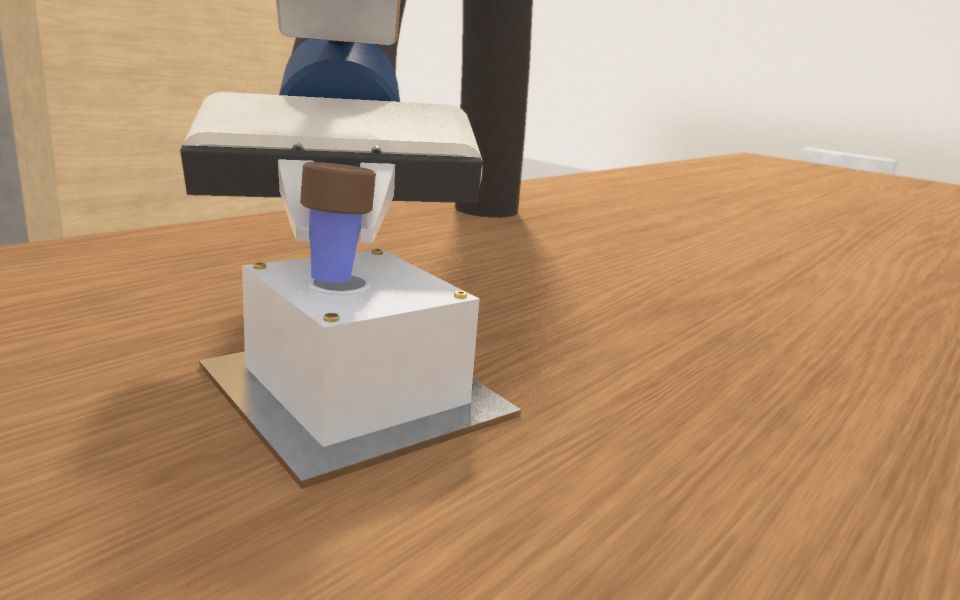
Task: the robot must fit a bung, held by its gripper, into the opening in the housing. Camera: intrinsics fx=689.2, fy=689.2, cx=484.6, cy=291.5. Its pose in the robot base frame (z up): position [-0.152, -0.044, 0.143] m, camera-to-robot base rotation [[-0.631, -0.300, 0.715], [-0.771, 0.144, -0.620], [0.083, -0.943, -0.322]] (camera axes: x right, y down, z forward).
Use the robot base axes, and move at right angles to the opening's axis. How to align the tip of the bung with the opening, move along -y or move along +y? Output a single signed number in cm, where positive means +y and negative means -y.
-0.34
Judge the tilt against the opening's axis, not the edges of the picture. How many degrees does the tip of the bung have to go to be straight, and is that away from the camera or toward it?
4°, away from the camera
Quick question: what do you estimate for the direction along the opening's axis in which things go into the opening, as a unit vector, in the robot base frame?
[0.00, 0.00, -1.00]
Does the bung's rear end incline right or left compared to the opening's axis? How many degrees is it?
4° right
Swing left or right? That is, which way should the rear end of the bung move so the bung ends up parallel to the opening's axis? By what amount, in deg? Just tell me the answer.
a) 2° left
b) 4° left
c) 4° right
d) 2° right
b
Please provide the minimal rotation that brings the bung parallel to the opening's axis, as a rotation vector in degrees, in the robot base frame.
[-5, -2, 0]
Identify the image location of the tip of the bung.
(330, 277)
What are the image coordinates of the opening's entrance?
(339, 282)
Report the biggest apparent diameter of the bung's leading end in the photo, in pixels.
39
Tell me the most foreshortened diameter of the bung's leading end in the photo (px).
9
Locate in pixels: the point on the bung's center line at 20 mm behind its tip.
(334, 228)
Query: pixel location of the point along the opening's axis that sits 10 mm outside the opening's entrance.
(340, 258)
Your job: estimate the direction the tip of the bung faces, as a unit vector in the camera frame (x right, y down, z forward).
[-0.13, 0.96, 0.23]
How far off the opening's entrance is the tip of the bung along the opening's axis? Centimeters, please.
0.21 cm
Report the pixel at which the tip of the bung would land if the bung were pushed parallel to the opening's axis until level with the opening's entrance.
(330, 282)
